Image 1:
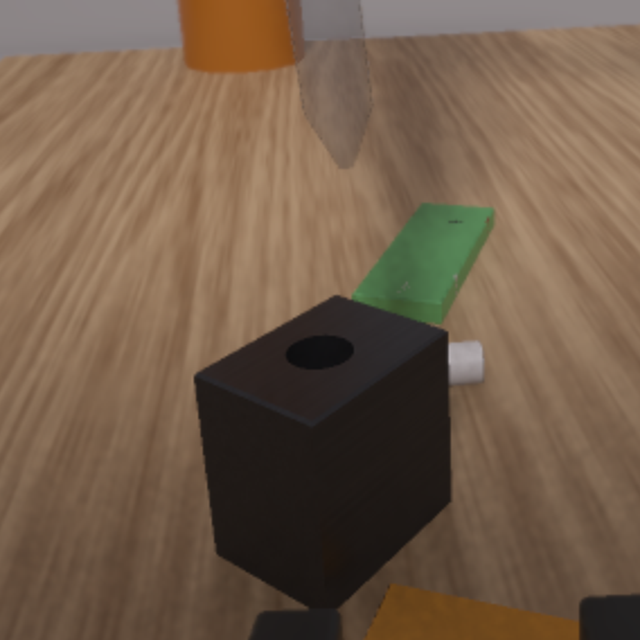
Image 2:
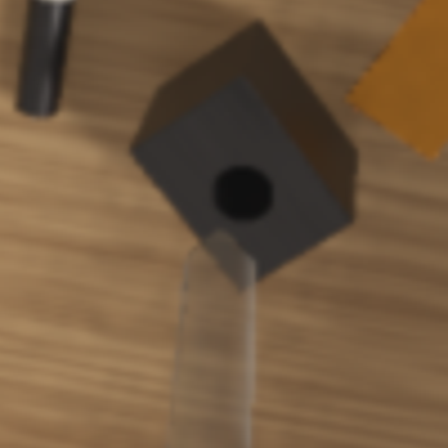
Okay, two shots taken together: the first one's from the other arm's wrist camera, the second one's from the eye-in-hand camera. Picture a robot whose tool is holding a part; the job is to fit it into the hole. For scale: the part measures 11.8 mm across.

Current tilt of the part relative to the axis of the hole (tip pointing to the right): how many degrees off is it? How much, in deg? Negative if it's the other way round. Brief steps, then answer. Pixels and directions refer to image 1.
Tip at x=346, y=165
20 mm back along its center line: x=330, y=54
If it were straight, that would be at x=339, y=51
The difference has a component of 9.2 px to the left
At about 6.08 px/mm, that's 9.2 / 6.08 = 1.5 mm
Its back end leans asin(1.5 / 20) = 4° that way, so its tip points to the right
Final answer: 4
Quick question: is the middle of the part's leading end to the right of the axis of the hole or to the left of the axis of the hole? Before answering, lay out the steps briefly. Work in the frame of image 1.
Tip at x=346, y=165, hole at x=319, y=351
Gap along the axis ≈ 35.0 mm
Pushed straight in, it lands at x=356, y=344
Its miss has a component of 37.4 px to the right
Scale that way ≈ 5.45 px/mm
Offset = 37.4 / 5.45 = 6.9 mm
Final answer: Right
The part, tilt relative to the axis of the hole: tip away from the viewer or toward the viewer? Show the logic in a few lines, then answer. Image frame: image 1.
Tip at x=346, y=165
20 mm back along its center line: x=330, y=54
If it were straight, that would be at x=339, y=51
The difference has a component of 2.3 px toward the viewer
At about 1.23 px/mm, that's 2.3 / 1.23 = 1.9 mm
Its back end leans asin(1.9 / 20) = 5° that way, so its tip points away from the viewer
Final answer: Away
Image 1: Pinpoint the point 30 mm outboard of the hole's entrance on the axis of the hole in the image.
x=308, y=198
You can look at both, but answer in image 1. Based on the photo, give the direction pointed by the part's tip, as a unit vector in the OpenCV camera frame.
[0.08, 0.90, 0.43]
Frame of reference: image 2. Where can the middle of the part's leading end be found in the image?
x=221, y=237
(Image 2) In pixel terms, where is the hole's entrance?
x=243, y=193
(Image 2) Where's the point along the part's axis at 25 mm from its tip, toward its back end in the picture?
x=216, y=318
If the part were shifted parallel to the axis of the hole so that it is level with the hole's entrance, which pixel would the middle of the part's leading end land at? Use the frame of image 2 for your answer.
x=240, y=161
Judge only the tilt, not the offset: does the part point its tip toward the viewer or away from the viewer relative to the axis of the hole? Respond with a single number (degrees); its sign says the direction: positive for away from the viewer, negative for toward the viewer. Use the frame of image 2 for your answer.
-4
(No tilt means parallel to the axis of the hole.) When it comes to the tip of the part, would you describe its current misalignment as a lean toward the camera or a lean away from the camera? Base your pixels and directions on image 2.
Toward
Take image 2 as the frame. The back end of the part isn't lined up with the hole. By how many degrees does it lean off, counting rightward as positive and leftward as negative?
+5°
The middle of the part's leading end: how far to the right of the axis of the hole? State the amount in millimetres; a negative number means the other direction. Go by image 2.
-2.0
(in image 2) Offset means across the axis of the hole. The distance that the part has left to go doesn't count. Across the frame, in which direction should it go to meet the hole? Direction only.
right
